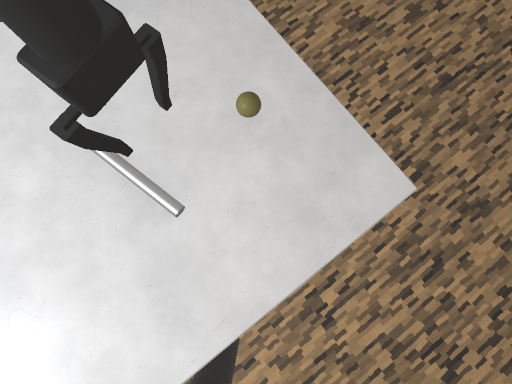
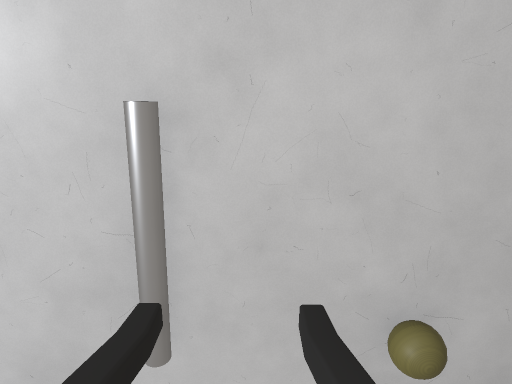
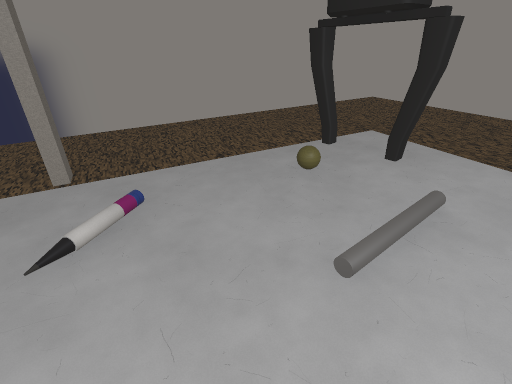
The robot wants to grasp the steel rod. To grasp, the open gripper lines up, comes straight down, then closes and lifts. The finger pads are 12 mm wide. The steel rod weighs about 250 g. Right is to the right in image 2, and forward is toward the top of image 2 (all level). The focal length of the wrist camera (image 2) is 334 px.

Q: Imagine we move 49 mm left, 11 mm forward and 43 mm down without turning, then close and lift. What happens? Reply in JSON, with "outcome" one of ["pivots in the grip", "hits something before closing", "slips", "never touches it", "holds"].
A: {"outcome": "never touches it"}

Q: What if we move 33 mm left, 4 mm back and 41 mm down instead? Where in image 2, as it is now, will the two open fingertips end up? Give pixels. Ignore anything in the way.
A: (121, 272) and (227, 273)

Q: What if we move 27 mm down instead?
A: (177, 280) and (292, 281)

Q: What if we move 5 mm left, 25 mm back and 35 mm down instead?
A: (174, 314) and (279, 315)

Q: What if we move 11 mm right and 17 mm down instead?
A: (196, 291) and (318, 293)

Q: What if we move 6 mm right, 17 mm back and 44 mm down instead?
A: (197, 290) and (298, 291)

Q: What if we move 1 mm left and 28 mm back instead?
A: (164, 371) and (293, 372)

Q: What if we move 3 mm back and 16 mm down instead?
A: (172, 298) and (294, 300)
